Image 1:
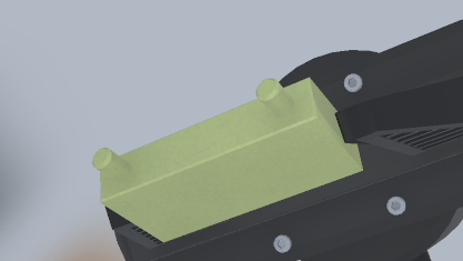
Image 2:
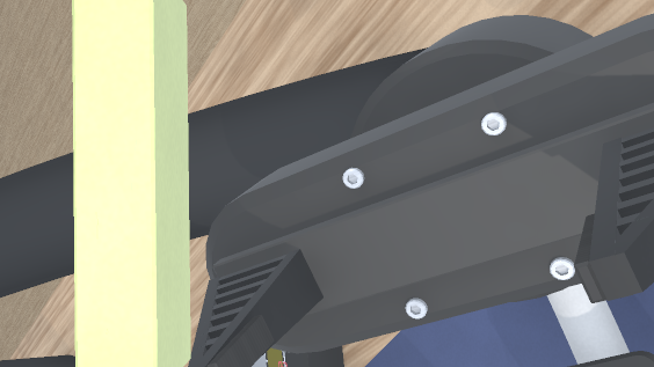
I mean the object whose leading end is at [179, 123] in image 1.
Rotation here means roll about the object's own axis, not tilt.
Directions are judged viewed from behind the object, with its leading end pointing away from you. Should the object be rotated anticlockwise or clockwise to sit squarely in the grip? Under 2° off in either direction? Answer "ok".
ok
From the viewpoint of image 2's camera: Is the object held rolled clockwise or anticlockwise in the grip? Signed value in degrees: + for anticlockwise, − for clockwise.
-0.2
